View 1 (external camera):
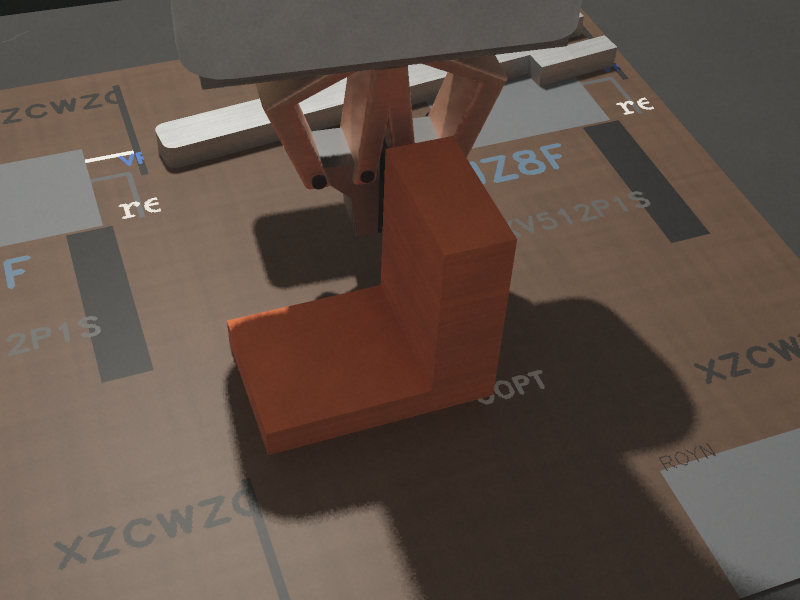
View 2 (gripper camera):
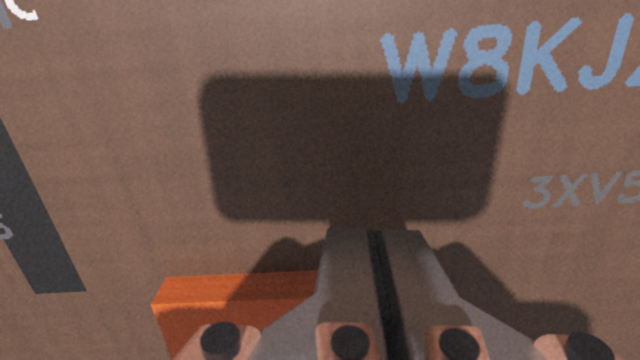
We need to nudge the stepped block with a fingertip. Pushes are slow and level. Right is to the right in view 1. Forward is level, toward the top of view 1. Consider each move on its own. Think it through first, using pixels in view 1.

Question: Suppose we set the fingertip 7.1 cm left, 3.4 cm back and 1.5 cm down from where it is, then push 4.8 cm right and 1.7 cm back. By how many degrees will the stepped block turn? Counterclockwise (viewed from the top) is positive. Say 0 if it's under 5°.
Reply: Center of mass: (409, 301)
Path: (150, 315) to (298, 358)
Looking along the push, its line passes 1.9 cm right of the center of mass.
Pushing on the right turns it counterclockwise.
Answer: 11

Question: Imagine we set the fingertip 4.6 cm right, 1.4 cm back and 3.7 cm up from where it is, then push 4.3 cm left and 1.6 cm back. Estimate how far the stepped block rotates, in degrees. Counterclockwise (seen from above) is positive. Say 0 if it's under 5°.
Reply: Center of mass: (409, 301)
Path: (529, 158) to (385, 190)
Looking along the push, its line passes 1.4 cm right of the center of mass.
Pushing on the right turns it counterclockwise.
Answer: 29

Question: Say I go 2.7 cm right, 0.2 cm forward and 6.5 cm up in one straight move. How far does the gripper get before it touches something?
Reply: Path of the gripper's tip: (375, 214) to (471, 47)
Height above the table: 2.3 cm to 8.7 cm
Nothing is in the way.
Answer: All the way

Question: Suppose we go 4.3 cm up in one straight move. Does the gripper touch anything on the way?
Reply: Path of the gripper's tip: (375, 214) to (378, 110)
Height above the table: 2.3 cm to 6.5 cm
Nothing is in the way.
Answer: No.
